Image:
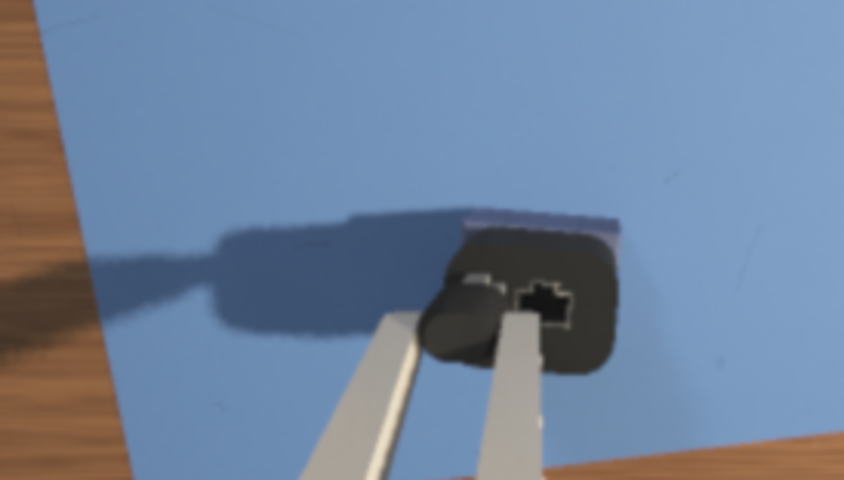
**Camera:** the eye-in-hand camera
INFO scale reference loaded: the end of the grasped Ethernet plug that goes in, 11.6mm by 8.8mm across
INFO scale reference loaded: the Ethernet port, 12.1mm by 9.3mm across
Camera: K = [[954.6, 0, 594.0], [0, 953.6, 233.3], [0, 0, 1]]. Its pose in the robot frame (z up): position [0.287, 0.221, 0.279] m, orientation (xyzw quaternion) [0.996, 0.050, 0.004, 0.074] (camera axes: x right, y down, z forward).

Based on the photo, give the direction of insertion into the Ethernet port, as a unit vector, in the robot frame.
[0.00, 0.00, -1.00]
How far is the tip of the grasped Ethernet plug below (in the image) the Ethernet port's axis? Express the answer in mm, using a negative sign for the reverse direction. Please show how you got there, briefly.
Tip at (479, 297), Ethernet port at (542, 308)
Gap along the axis ≈ 2.3 mm
Pushed straight in, it lands at (480, 295)
Its miss has a component of 13.2 px up in the image
Scale that way ≈ 4.22 px/mm
Offset = 13.2 / 4.22 = 3.1 mm
Answer: -3.1
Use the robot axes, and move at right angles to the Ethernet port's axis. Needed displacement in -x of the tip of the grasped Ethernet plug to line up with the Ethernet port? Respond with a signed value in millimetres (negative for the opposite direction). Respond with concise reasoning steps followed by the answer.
Move right ≈ 14.3 mm, along [1.00, 0.10, 0.00]
Move down in the image ≈ 3.1 mm, along [0.10, -1.00, 0.00]
x: 14.3 × 1.0 + 3.1 × 0.1 = 14.6 mm
Answer: -14.6
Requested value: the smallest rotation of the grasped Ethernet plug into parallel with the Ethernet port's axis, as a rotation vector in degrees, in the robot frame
[0, 0, 0]
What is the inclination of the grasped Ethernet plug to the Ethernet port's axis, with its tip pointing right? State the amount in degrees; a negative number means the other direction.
0
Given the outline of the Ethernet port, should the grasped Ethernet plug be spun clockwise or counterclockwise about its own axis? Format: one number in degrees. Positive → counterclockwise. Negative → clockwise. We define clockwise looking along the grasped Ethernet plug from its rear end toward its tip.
-5
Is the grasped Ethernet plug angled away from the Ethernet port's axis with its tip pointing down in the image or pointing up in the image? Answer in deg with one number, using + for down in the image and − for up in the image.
0
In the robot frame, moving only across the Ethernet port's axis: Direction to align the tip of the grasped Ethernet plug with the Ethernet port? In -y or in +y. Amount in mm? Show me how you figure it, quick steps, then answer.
Move right ≈ 14.3 mm, along [1.00, 0.10, 0.00]
Move down in the image ≈ 3.1 mm, along [0.10, -1.00, 0.00]
y: 14.3 × 0.1 + 3.1 × -1.0 = -1.7 mm
Answer: -y, 1.7 mm
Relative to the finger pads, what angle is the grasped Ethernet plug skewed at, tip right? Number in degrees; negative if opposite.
0
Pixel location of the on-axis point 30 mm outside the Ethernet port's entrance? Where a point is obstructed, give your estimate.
(534, 341)
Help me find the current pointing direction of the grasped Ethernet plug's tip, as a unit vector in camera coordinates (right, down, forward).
[0.00, -0.15, 0.99]
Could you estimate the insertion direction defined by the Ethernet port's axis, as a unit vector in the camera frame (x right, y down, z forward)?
[0.00, -0.15, 0.99]
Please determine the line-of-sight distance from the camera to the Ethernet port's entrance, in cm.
22.3 cm
